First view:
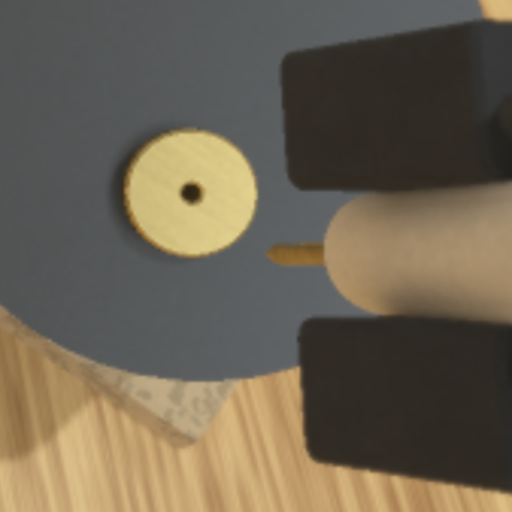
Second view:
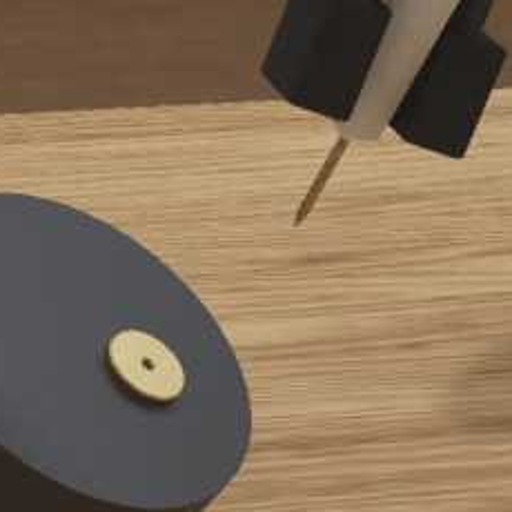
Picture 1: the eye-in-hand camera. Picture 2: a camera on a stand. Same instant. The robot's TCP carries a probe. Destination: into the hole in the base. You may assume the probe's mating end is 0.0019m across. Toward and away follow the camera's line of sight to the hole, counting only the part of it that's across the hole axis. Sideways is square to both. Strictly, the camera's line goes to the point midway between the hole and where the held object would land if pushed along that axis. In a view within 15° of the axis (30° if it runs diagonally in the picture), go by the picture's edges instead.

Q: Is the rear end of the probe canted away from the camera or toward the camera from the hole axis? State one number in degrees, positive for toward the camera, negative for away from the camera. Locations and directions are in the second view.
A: -4
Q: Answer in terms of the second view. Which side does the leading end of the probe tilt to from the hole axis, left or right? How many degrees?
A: right, 9°
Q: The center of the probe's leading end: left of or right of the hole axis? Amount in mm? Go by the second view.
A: right, 3.8 mm
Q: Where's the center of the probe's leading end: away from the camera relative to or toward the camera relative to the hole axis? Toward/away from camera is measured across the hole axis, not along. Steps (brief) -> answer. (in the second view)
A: The second view: leading end at [294, 226], hole at [148, 363]
The first view: leading end at [266, 254], hole at [191, 193]
Let g be the gap along the axis, d the offset away from the second view's camera, and s the offset to the right in the second view
s ≈ 3.8 mm
In the second view it looks 32.0 mm out along the axis: 0.8 g + 0.6 d = 32.0
In the first view it looks 7.6 mm out along the axis: 0.24 g + 0.95 d - 0.22 s = 7.6
Solving: g = 41.1 mm, d = -1.5 mm
Final answer: toward
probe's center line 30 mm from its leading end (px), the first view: [444, 253]
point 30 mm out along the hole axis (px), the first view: [267, 215]
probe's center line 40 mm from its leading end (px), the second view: [408, 25]
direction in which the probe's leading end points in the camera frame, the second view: [-0.43, 0.70, 0.57]
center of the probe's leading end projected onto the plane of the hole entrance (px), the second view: [161, 382]
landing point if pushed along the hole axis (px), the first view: [163, 214]
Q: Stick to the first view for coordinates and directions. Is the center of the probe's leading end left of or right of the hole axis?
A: left
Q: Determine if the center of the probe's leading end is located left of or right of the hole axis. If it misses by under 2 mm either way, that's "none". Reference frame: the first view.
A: left
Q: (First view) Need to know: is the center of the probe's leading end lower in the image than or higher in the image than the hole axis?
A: lower
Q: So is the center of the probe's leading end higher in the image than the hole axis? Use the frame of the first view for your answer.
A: no
